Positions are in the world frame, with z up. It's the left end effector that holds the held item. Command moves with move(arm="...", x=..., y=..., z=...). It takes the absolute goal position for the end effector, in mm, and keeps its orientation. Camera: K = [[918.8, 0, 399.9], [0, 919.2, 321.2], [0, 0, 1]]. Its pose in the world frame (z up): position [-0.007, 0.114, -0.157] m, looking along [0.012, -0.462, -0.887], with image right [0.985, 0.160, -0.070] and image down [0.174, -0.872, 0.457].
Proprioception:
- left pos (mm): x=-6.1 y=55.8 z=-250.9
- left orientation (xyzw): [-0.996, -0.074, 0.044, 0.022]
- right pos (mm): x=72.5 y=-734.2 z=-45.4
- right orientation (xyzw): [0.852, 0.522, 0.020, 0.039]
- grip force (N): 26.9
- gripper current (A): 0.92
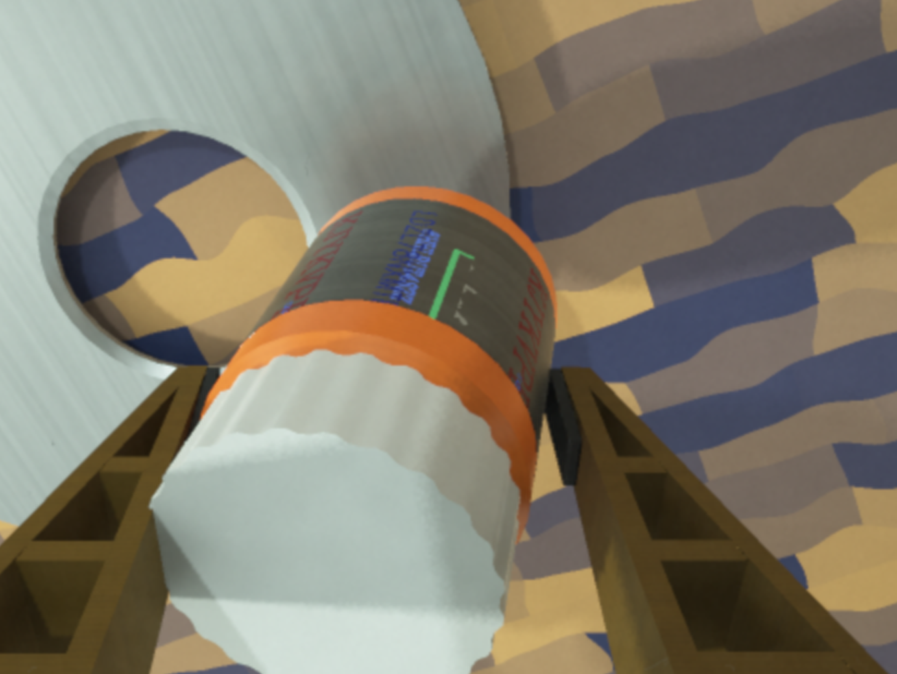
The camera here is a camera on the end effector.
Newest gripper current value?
0.92 A

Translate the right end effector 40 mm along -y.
move(arm="right", x=72.5, y=-774.2, z=-45.4)

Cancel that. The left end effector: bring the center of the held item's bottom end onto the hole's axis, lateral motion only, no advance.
move(arm="left", x=-44.9, y=47.2, z=-250.9)
